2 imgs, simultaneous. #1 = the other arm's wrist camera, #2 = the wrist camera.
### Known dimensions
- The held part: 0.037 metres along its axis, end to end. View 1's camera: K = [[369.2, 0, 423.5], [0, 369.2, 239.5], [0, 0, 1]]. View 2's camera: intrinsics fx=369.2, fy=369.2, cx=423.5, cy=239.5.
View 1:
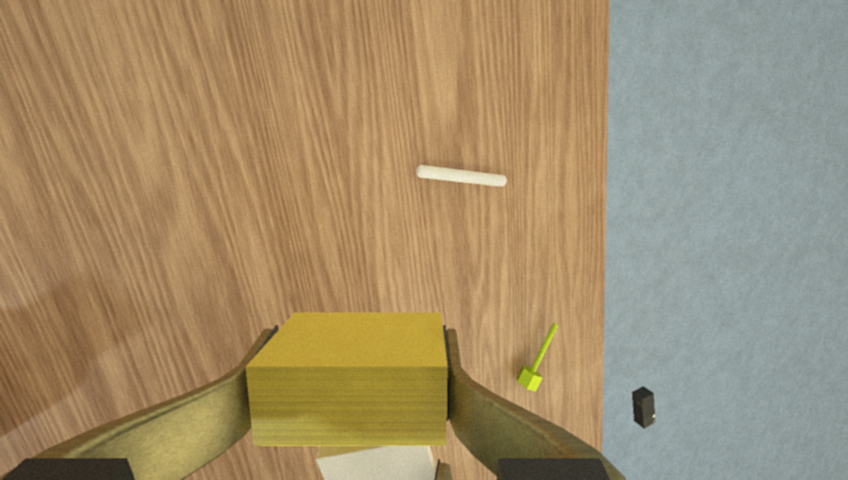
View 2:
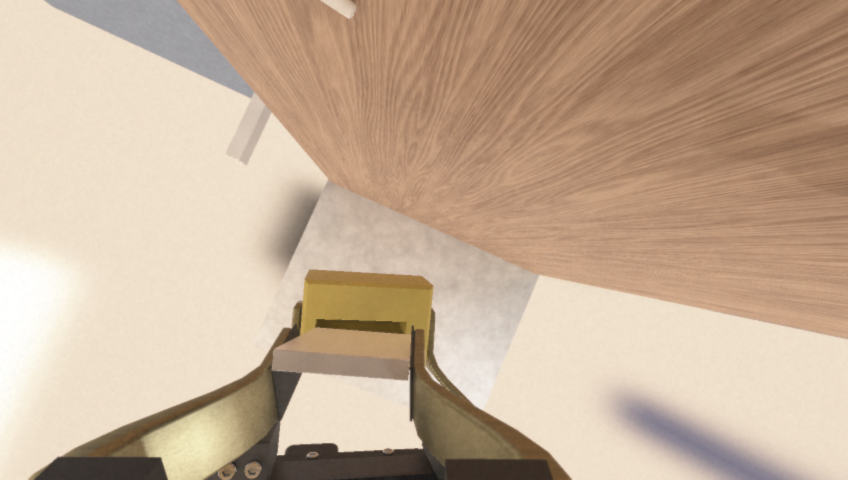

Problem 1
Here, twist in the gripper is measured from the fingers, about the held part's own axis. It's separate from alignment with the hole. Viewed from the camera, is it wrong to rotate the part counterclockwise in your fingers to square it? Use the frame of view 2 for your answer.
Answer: No

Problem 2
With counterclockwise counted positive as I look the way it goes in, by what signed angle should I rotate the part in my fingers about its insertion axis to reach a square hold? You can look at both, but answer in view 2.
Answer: 4°

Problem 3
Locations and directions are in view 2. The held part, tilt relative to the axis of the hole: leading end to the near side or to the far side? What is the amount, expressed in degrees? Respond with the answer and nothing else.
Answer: far side, 12°

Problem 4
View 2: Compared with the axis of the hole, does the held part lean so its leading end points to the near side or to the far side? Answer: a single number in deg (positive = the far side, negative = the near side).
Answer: +12
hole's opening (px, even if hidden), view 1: [369, 407]
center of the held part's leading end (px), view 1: [370, 442]
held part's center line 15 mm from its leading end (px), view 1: [383, 476]
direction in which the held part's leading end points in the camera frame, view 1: [-0.22, -0.92, -0.34]
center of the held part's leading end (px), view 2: [363, 338]
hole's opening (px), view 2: [361, 327]
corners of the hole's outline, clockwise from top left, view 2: [315, 319], [406, 321], [405, 335], [314, 334]
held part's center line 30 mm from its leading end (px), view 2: [346, 358]
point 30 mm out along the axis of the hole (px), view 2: [367, 359]
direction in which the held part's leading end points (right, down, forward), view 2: [-0.01, 0.09, 1.00]
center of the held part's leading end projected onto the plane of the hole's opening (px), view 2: [361, 327]
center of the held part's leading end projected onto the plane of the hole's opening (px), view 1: [369, 407]
